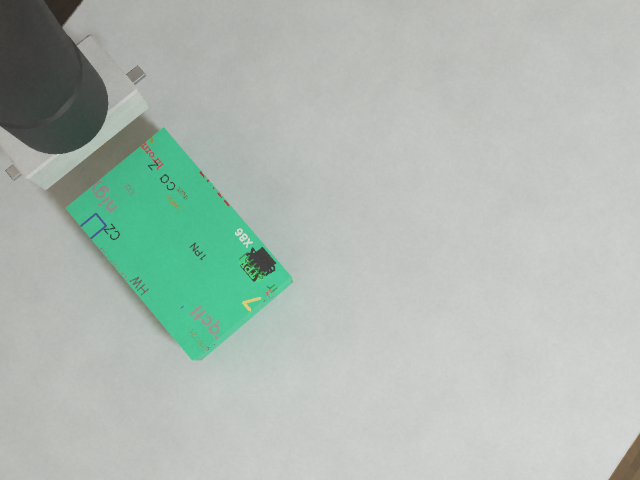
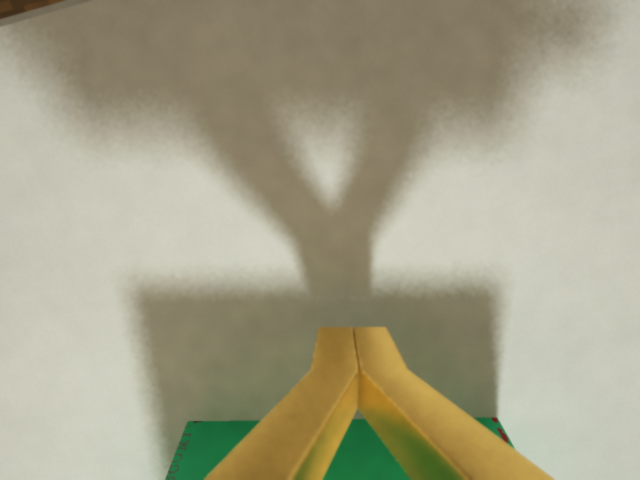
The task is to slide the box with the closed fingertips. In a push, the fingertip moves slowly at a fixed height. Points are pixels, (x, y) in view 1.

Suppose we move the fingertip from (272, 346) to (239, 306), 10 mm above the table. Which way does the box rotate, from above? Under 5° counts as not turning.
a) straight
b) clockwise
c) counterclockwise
a
